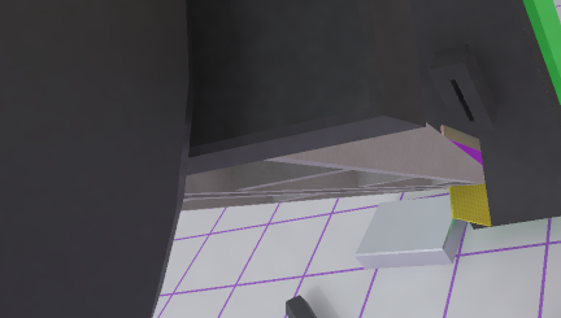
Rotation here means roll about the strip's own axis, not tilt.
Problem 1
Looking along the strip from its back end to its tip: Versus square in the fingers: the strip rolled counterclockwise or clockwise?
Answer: Counterclockwise
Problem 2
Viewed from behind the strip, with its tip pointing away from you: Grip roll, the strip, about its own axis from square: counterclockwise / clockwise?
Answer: Counterclockwise
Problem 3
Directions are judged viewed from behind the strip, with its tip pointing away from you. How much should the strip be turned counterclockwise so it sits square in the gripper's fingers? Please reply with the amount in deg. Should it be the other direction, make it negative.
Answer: -19
